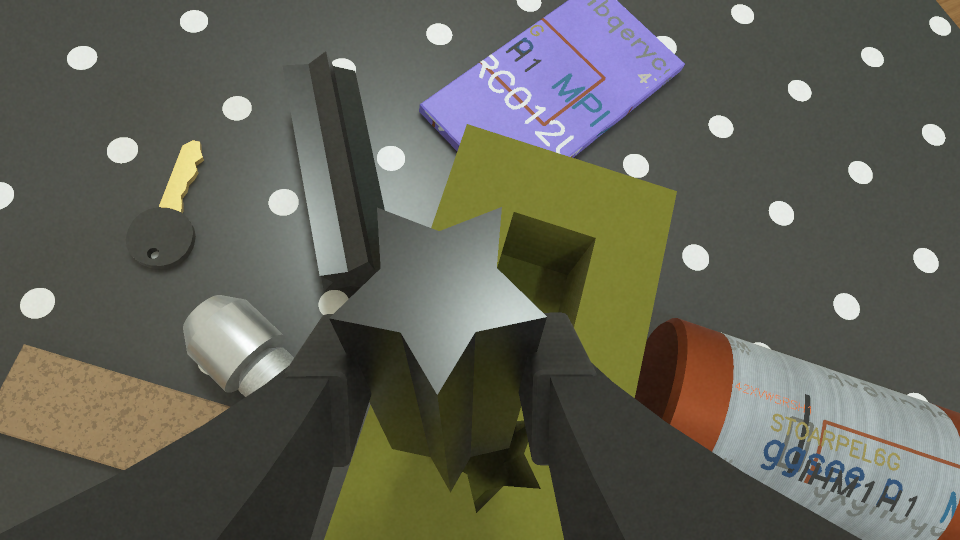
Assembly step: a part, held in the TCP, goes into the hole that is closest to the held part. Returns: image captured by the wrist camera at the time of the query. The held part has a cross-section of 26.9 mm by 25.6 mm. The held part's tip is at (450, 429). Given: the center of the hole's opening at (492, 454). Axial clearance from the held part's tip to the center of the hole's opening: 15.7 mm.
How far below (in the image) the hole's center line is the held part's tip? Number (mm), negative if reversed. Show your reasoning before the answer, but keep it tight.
Tip at (450, 429), hole at (492, 454)
Gap along the axis ≈ 15.7 mm
Pushed straight in, it lands at (445, 436)
Its miss has a component of 16.8 px up in the image
Scale that way ≈ 4.04 px/mm
Offset = 16.8 / 4.04 = 4.2 mm
Answer: -4.2
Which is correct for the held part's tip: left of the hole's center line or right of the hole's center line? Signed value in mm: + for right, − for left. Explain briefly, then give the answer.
Tip at (450, 429), hole at (492, 454)
Gap along the axis ≈ 15.7 mm
Pushed straight in, it lands at (445, 436)
Its miss has a component of 47.4 px left
Scale that way ≈ 3.91 px/mm
Offset = 47.4 / 3.91 = 12.1 mm
Answer: -12.1
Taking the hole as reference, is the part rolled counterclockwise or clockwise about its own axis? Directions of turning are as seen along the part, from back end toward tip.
Counterclockwise
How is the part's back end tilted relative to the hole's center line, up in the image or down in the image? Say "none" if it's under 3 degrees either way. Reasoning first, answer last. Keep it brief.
Tip at (450, 429)
50 mm back along its center line: (445, 361)
If it were straight, that would be at (478, 393)
The difference has a component of 31.5 px up in the image
At about 6.0 px/mm, that's 31.5 / 6.0 = 5.2 mm
Its back end leans asin(5.2 / 50) = 6° that way, so its tip points down in the image
Answer: Up
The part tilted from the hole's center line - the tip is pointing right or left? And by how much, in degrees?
6 degrees right
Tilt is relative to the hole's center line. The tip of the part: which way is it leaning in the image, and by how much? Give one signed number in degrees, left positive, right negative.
-6°
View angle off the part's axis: 13 degrees
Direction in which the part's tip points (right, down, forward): [-0.01, 0.43, 0.90]
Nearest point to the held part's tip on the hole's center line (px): (502, 448)
